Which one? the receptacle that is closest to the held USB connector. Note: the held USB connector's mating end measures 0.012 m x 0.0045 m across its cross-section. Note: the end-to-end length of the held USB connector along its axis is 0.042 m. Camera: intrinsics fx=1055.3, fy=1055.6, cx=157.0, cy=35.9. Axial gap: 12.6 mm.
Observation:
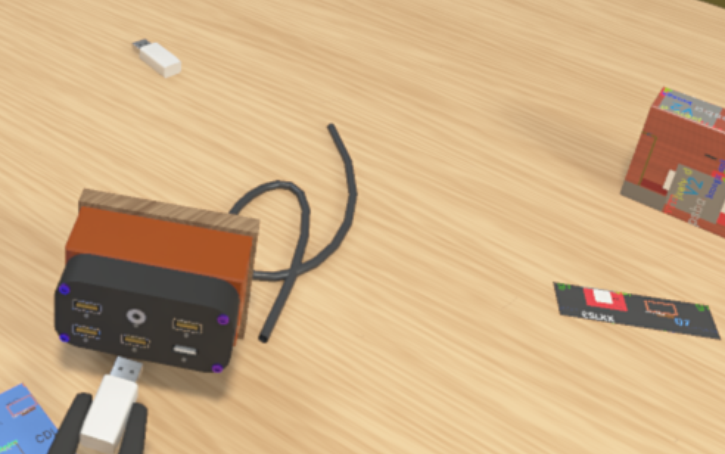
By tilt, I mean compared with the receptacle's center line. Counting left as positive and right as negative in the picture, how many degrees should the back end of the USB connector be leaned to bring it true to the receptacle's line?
-5°
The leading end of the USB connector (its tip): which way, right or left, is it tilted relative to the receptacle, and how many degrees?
Right, 5°
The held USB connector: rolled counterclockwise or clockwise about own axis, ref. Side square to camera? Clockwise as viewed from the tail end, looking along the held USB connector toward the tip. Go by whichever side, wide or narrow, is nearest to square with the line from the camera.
counterclockwise
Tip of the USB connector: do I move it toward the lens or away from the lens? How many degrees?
Away from the lens, 8°
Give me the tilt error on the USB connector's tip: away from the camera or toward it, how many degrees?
Toward the camera, 8°
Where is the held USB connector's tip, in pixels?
(130, 362)
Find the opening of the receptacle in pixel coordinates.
(134, 341)
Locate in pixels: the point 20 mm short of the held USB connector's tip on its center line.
(115, 400)
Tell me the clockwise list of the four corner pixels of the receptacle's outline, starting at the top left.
(121, 334), (148, 339), (148, 347), (121, 342)
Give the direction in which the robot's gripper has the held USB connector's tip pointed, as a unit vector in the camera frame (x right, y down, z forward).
[0.32, -0.58, 0.75]
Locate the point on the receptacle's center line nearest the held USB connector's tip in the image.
(128, 361)
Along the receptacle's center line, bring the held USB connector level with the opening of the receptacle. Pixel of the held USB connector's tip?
(136, 342)
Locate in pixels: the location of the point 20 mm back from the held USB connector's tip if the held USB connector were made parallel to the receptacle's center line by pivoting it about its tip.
(119, 397)
